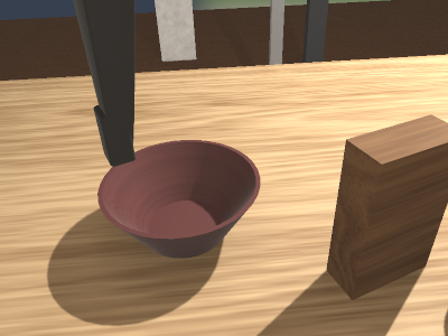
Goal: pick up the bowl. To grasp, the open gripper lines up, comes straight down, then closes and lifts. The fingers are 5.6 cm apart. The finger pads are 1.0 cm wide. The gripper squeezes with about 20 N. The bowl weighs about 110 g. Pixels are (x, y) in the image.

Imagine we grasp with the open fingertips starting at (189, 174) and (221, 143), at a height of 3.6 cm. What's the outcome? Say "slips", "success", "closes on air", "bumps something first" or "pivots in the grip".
pivots in the grip
